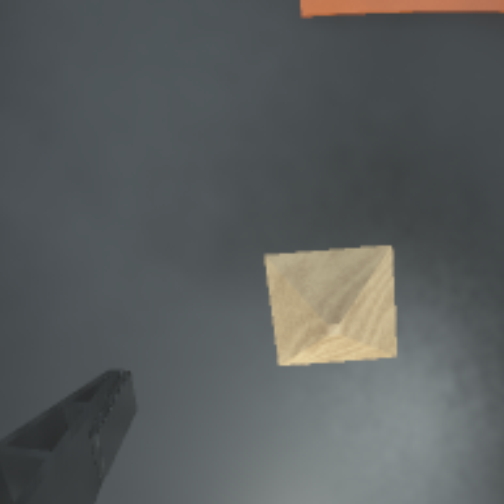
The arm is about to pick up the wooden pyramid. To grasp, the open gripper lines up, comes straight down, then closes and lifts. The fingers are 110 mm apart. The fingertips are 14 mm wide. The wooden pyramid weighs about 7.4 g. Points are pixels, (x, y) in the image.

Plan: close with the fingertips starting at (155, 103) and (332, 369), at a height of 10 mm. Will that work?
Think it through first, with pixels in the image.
Way in: clear.
The fingers overlap it by 6 mm from their tips.
They meet a corner or a slope.
That's too steep for friction to hold.
Answer: No
